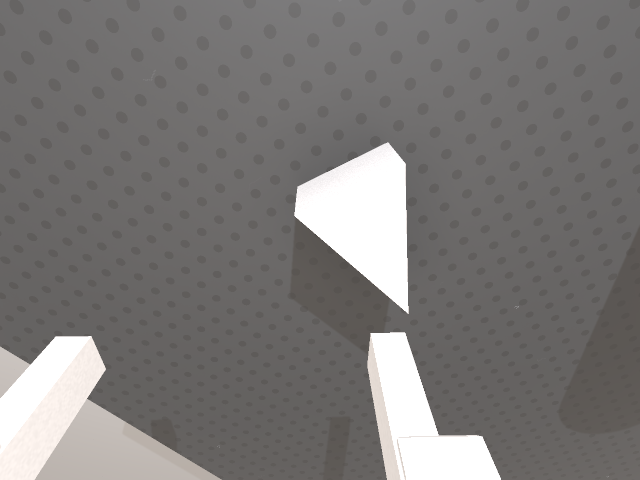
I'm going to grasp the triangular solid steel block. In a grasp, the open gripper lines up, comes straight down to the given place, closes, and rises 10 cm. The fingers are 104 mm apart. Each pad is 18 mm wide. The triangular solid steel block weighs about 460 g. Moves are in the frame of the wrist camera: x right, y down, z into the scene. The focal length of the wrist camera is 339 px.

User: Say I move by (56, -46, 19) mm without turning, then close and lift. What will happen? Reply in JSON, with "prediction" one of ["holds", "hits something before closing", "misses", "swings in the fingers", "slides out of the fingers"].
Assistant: {"prediction": "holds"}

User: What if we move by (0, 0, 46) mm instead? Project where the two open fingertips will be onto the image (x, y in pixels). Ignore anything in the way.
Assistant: (156, 322) and (356, 320)

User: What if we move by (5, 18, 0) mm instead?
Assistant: (113, 399) and (381, 394)
